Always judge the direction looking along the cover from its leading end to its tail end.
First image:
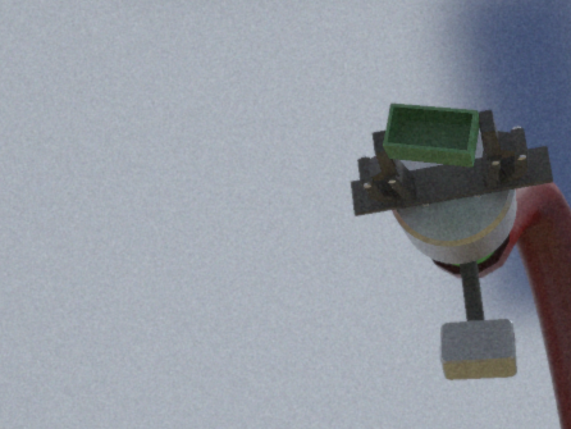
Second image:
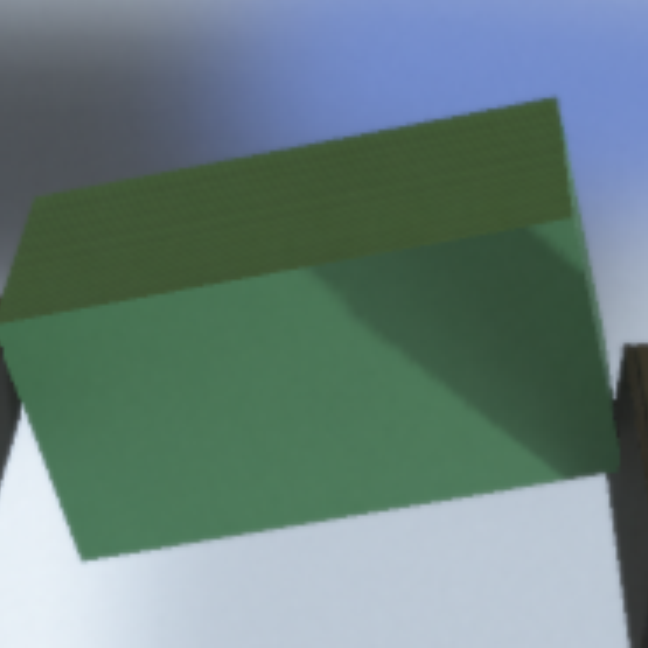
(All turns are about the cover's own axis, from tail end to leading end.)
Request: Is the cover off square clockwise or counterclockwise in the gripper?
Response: Clockwise

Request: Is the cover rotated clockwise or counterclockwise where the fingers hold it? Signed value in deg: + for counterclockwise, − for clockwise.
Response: -17
